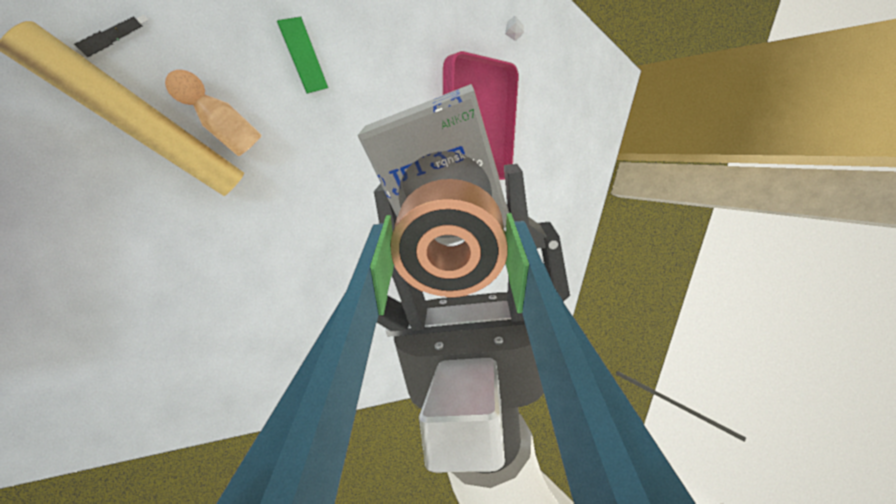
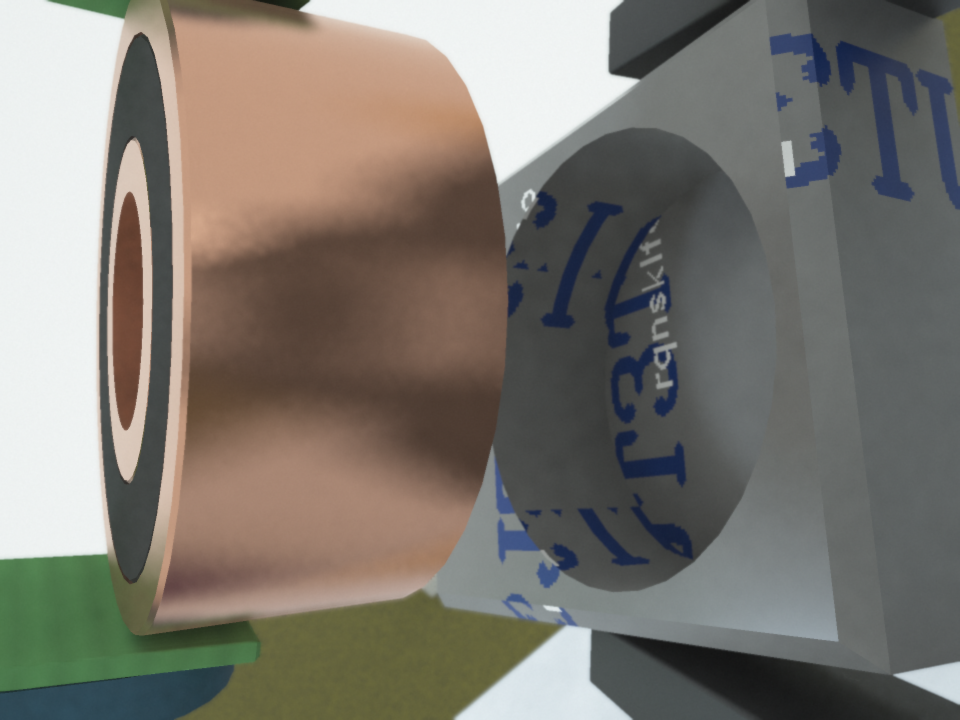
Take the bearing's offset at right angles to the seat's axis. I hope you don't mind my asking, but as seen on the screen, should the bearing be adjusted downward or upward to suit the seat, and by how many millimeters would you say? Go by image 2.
Downward, 1.8 mm
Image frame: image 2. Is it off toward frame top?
Yes
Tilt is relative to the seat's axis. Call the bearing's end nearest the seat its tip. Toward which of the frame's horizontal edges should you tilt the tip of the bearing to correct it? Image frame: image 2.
Toward the bottom edge
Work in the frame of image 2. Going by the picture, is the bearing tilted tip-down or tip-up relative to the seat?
tip-up
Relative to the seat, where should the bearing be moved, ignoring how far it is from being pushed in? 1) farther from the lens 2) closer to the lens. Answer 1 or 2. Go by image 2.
1
